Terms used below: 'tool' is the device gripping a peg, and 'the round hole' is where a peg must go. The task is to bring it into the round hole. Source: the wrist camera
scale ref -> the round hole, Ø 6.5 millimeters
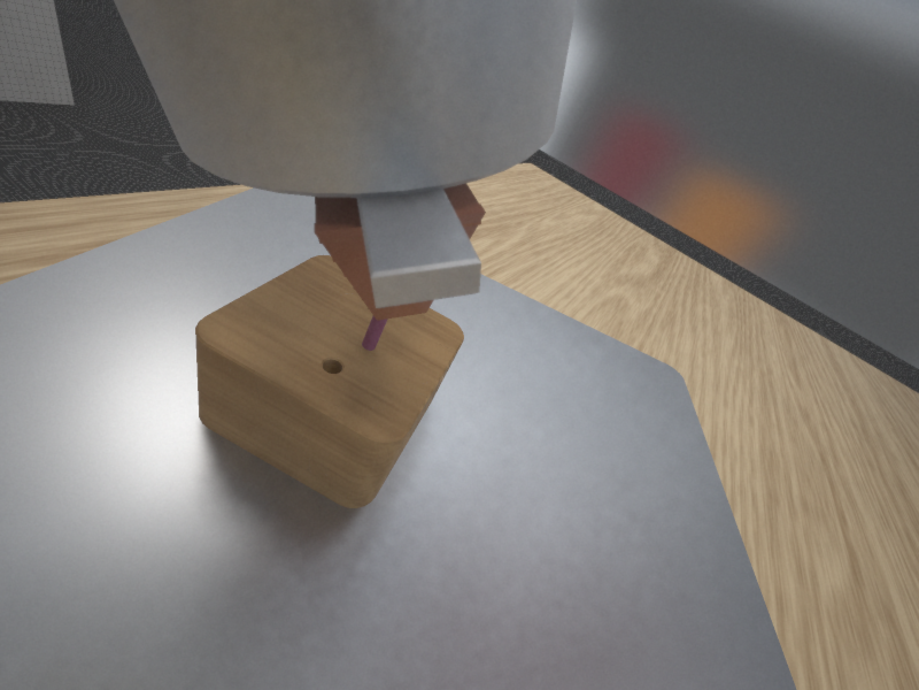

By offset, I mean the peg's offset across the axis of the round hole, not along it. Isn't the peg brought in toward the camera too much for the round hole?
No
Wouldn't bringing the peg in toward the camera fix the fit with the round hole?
Yes
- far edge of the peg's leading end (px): [369, 341]
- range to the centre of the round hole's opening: 13.8 cm
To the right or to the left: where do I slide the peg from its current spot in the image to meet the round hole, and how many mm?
To the left, 9.6 mm
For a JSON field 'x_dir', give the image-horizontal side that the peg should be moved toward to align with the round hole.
left
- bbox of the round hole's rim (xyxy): [322, 358, 342, 372]
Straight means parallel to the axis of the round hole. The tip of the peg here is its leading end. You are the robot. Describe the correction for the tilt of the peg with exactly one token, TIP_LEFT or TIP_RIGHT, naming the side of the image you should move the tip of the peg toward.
TIP_RIGHT
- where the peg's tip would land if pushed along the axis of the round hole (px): [367, 348]
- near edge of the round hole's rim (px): [330, 372]
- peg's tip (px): [368, 345]
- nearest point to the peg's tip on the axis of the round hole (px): [333, 362]
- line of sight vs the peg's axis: 49.3°
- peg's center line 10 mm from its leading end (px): [377, 325]
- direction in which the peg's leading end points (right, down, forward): [-0.41, 0.69, 0.59]
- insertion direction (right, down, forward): [-0.36, 0.71, 0.61]
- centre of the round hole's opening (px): [332, 365]
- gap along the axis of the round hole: 1.7 mm
